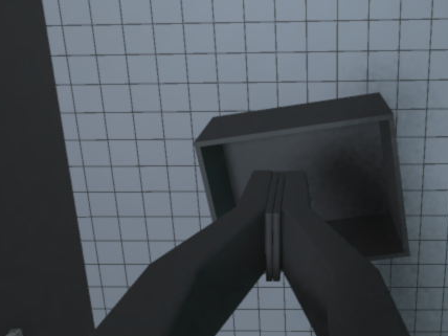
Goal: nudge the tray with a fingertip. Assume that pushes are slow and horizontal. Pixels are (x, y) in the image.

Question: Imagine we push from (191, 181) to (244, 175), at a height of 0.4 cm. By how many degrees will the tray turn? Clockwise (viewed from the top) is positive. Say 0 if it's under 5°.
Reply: 0
